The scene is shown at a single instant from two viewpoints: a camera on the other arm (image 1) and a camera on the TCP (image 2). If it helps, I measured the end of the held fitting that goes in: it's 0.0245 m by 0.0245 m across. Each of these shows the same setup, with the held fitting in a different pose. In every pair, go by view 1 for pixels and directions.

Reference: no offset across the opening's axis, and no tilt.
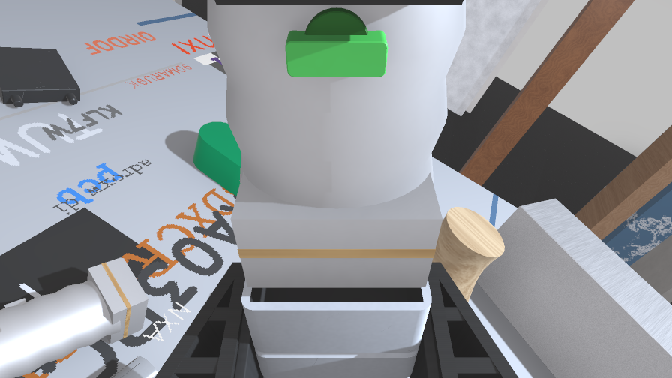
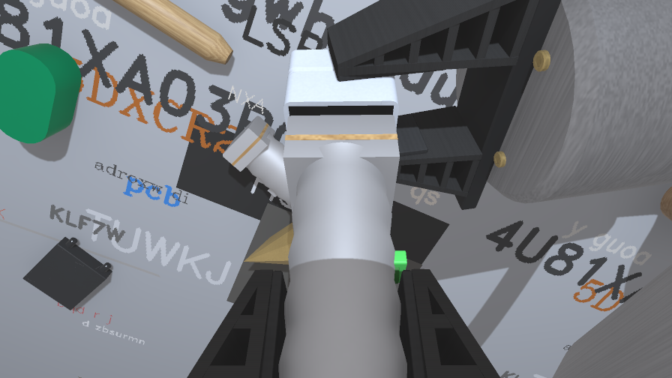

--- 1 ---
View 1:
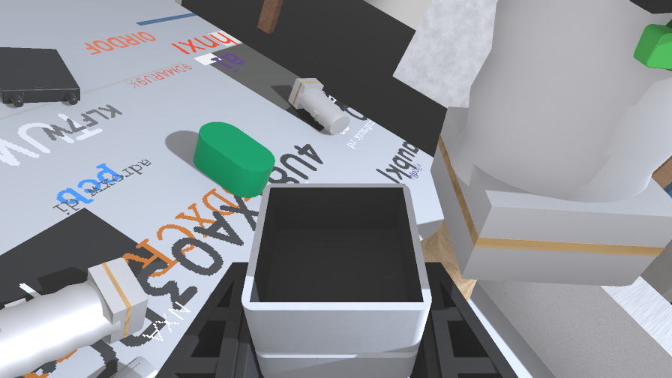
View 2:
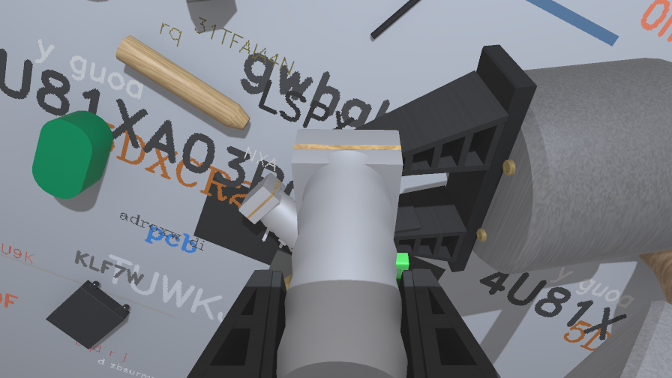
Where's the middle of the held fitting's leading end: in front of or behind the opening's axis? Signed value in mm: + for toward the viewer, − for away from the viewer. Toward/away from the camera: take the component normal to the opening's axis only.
-10
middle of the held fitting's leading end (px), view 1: (514, 225)
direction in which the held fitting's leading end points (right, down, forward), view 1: [-0.08, 0.76, 0.64]

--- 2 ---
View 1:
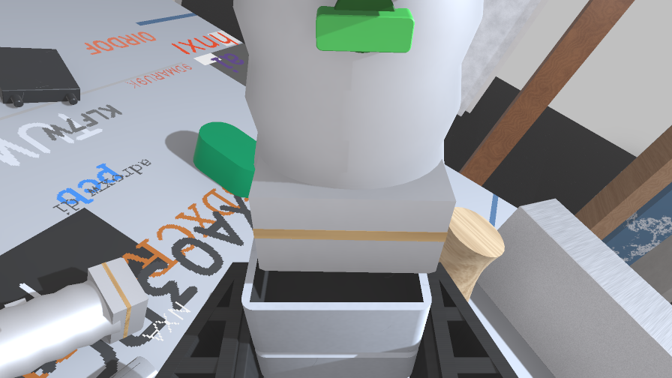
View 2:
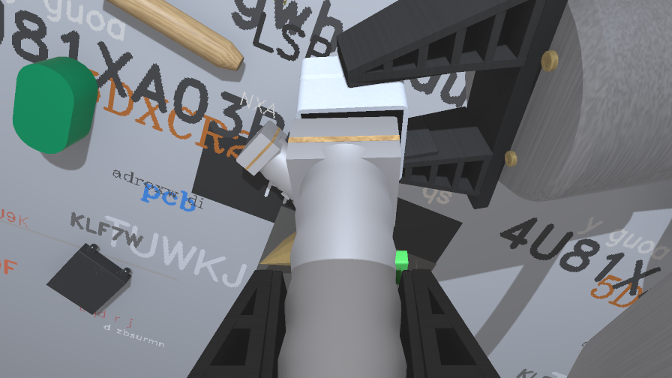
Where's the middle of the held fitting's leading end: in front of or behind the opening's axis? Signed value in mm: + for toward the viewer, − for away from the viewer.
-2
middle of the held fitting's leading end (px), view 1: (345, 215)
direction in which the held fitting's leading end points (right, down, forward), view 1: [-0.03, 0.76, 0.65]
